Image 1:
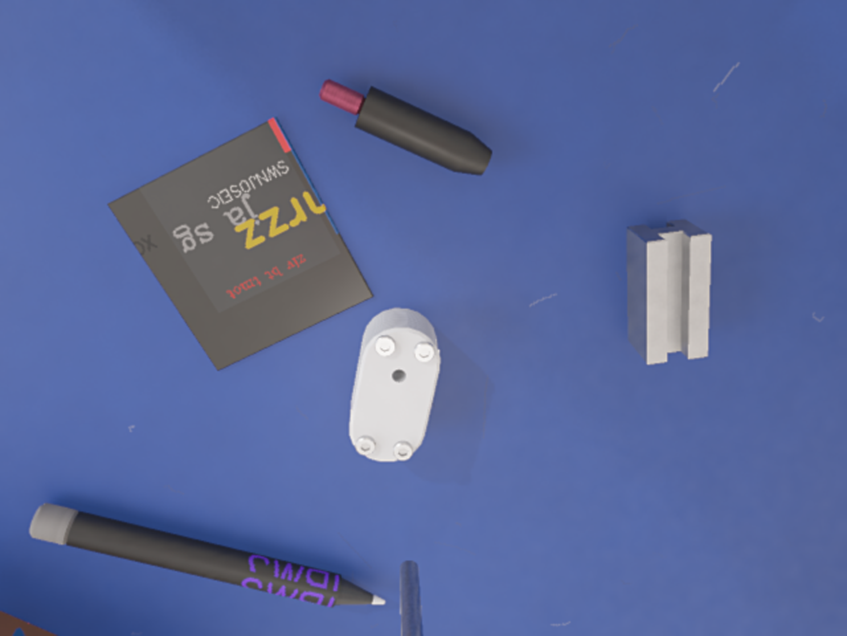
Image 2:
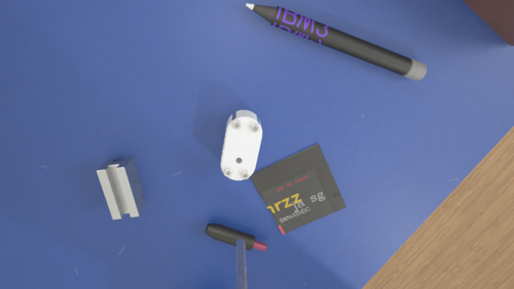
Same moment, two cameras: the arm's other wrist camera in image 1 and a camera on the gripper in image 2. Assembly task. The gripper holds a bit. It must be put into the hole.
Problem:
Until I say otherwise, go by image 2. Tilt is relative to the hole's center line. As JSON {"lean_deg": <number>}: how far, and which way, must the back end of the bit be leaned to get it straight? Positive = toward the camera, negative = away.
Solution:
{"lean_deg": 4}
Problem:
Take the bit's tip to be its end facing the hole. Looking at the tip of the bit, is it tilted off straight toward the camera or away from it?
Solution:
Toward
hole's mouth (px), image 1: [399, 375]
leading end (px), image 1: [408, 567]
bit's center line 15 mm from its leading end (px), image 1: [411, 626]
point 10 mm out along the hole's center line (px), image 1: [400, 392]
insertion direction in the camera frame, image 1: [-0.06, -0.37, 0.93]
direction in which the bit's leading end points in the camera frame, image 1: [-0.05, -0.29, 0.95]
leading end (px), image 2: [240, 241]
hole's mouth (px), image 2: [239, 160]
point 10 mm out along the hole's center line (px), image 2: [239, 167]
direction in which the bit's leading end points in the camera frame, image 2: [-0.06, -0.44, 0.90]
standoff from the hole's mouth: 77.2 mm
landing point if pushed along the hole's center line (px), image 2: [239, 160]
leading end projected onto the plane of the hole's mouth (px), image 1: [398, 375]
